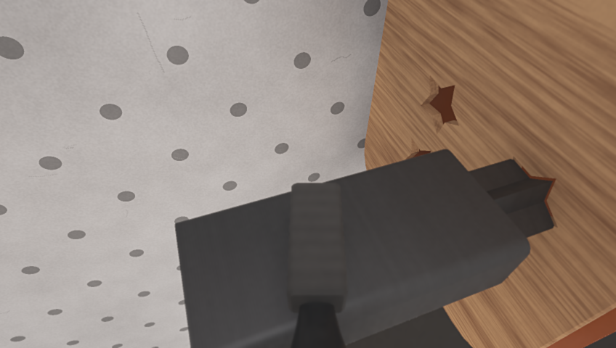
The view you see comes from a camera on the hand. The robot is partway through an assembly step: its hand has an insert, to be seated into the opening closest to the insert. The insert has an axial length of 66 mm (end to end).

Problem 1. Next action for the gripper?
It's lined up and straight, so guide it straight in.
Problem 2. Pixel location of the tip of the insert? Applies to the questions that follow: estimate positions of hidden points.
(525, 195)
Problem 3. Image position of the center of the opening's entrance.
(526, 194)
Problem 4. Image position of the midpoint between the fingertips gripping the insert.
(314, 232)
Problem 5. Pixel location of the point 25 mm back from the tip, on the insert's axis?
(417, 231)
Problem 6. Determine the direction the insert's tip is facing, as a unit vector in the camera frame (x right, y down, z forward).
[0.94, -0.25, 0.23]
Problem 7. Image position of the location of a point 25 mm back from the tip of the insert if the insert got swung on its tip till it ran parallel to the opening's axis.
(417, 231)
